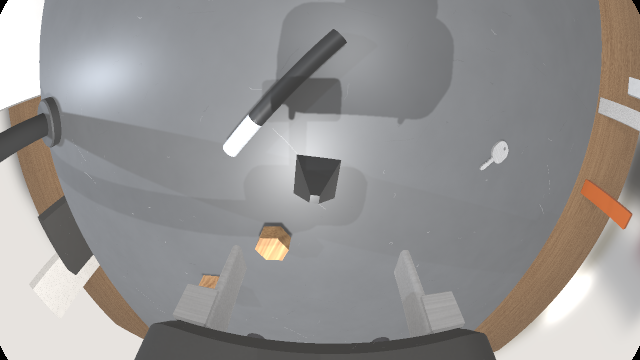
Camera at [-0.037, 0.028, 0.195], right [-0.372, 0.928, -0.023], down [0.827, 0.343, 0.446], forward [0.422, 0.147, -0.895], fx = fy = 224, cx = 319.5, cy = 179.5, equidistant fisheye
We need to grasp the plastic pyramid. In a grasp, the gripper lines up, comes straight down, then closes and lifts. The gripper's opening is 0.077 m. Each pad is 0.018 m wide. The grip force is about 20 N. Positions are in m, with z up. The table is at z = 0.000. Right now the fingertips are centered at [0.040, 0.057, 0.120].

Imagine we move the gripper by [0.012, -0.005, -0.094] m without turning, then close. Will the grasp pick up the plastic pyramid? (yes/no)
yes

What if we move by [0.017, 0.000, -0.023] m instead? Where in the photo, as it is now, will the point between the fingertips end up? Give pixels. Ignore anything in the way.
[311, 251]

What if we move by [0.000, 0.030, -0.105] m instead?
[353, 183]
